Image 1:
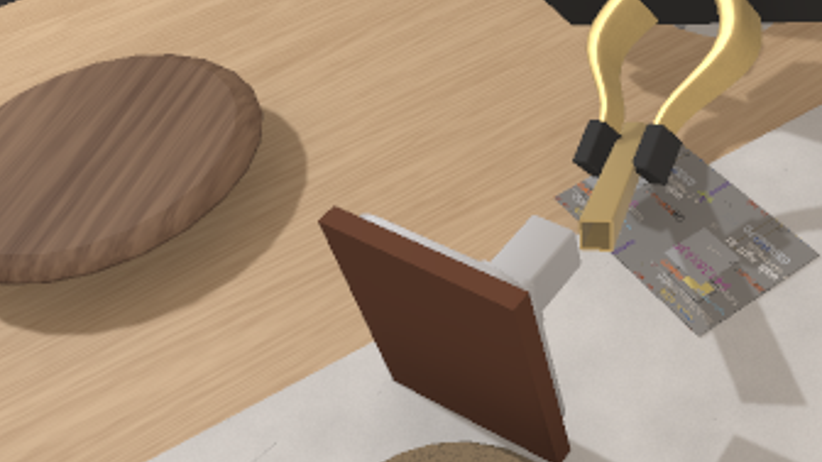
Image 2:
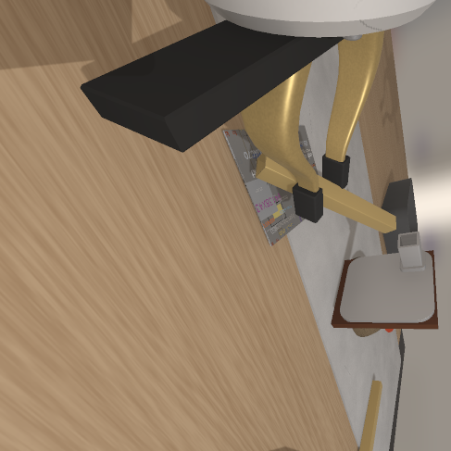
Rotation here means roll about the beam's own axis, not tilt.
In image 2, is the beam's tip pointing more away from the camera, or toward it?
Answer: Away
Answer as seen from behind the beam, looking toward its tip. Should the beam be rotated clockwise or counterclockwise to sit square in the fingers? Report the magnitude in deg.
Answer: Clockwise, 9°
